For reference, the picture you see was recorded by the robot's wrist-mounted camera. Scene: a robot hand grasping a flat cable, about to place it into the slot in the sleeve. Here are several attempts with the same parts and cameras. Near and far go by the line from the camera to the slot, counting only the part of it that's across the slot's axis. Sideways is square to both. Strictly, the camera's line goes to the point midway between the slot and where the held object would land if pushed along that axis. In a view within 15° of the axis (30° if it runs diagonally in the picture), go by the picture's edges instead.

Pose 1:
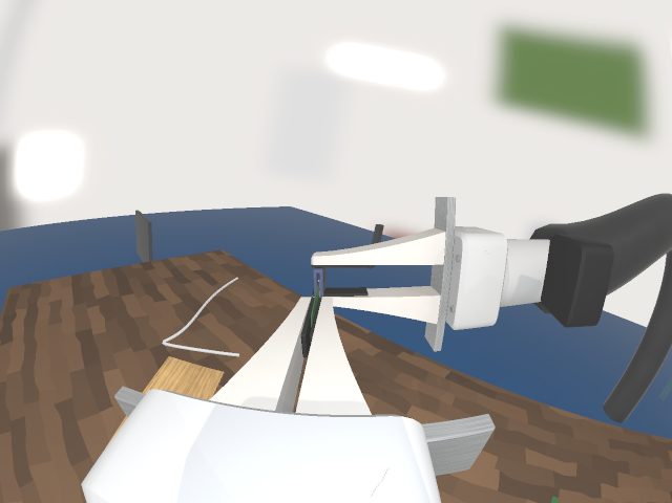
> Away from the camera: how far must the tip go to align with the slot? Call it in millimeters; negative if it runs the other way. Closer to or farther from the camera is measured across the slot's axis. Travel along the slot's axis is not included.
-3
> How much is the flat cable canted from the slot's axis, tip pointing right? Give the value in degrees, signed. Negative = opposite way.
-2
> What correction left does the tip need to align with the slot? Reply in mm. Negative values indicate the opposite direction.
2
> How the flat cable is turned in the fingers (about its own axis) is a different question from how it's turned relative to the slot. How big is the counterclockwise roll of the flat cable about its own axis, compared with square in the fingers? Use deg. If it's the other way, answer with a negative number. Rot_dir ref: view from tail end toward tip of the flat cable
0

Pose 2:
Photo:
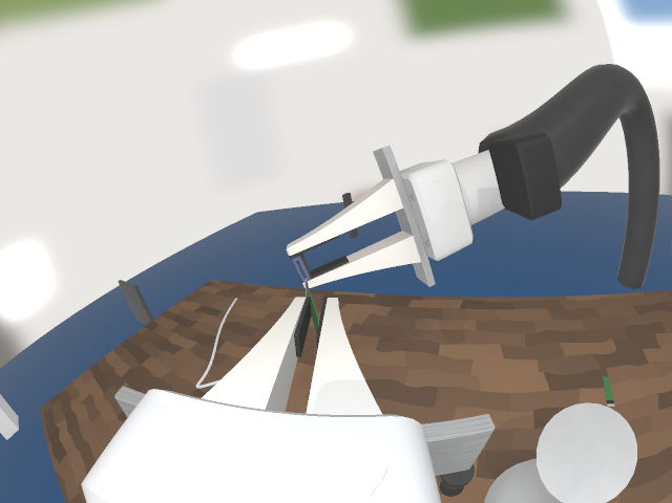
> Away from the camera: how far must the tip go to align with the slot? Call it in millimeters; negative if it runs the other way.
-7
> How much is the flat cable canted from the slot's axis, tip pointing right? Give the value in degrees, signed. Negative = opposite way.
-6
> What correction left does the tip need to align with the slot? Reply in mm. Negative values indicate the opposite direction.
3
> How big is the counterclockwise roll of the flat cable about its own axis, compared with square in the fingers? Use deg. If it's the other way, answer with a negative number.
1

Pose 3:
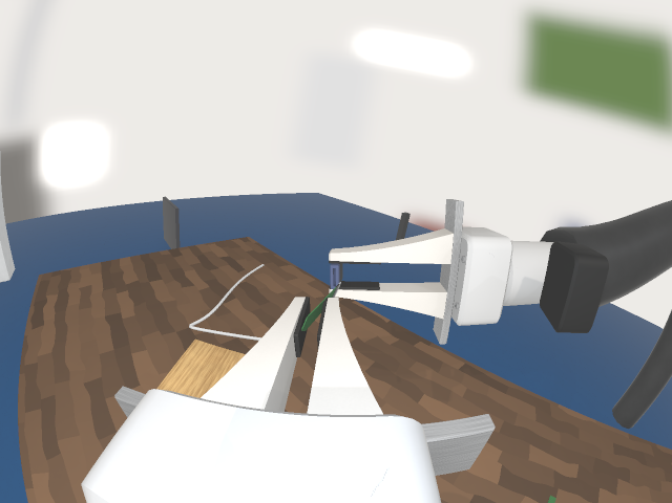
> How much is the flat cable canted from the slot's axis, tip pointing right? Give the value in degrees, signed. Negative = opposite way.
9
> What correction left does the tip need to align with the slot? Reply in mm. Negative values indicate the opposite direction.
5
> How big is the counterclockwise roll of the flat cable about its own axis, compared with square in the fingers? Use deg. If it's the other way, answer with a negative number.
-24

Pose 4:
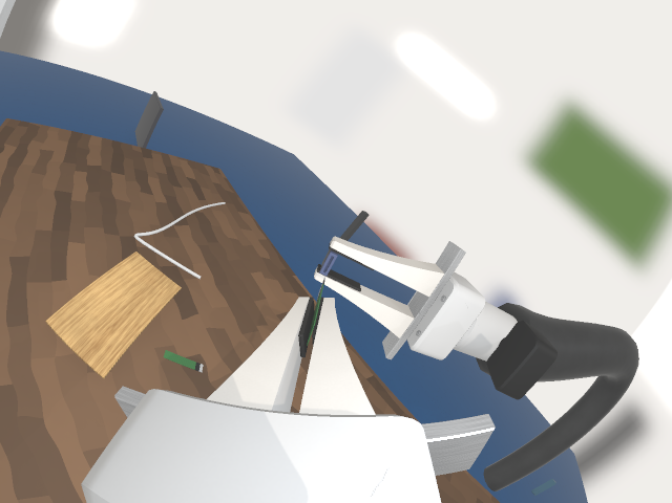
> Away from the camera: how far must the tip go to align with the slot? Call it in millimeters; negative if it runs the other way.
-6
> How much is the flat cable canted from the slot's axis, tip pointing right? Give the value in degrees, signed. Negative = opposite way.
0
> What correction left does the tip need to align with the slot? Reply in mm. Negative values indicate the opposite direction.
-1
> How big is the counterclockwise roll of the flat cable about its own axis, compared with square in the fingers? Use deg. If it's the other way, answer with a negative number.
-19

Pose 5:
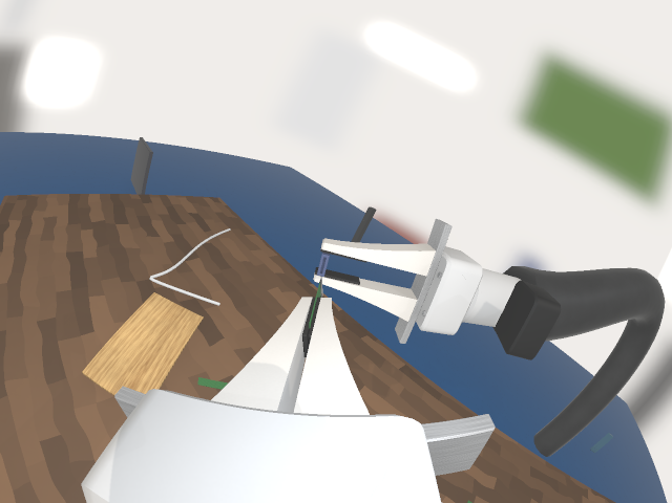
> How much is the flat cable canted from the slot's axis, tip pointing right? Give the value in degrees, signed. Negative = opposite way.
0
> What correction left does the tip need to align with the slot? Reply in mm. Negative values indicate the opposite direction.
3
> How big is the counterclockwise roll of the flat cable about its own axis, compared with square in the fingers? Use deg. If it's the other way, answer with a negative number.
0

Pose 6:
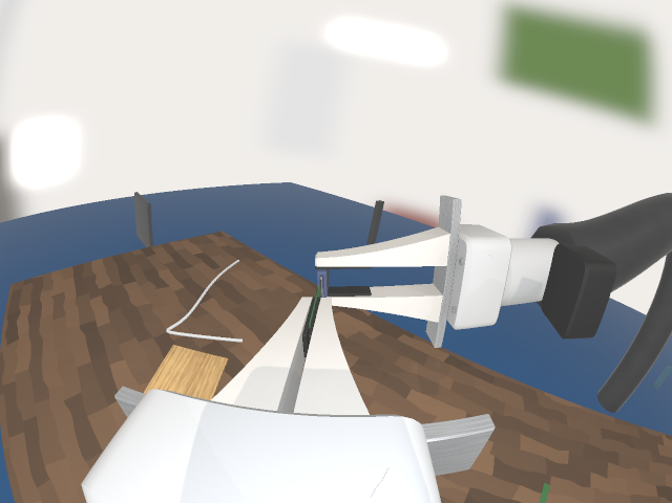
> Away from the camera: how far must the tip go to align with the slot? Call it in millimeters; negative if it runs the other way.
0
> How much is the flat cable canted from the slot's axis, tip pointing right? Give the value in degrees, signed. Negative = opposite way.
0
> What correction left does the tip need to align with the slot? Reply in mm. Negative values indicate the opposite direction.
0
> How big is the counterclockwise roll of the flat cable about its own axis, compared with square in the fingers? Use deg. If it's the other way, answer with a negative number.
0

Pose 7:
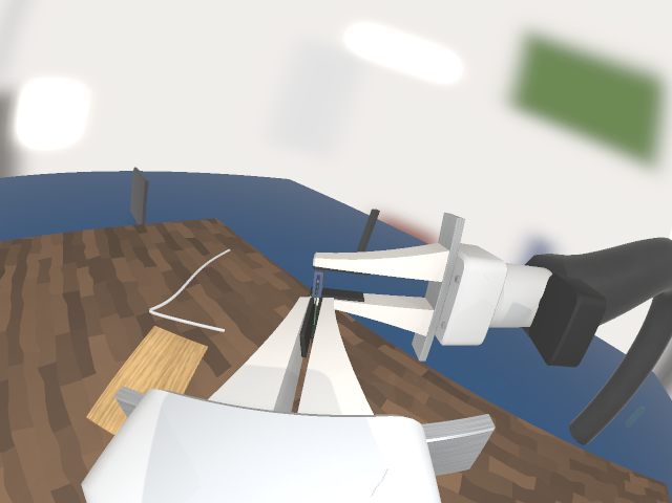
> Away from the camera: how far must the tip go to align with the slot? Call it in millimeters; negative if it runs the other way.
-2
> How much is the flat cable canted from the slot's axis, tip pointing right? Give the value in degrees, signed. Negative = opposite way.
-3
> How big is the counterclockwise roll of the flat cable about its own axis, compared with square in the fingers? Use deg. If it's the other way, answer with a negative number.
-8

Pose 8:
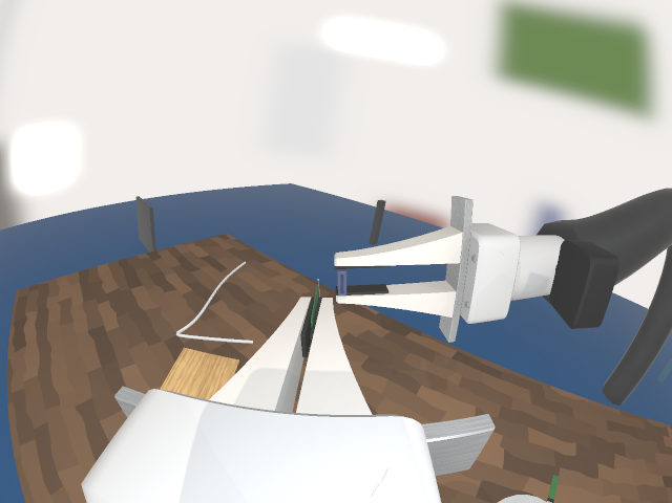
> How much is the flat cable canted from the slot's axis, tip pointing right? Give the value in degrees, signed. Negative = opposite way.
-2
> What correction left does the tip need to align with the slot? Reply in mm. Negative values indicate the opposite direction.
-14
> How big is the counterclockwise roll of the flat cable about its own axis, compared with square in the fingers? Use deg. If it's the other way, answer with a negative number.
0
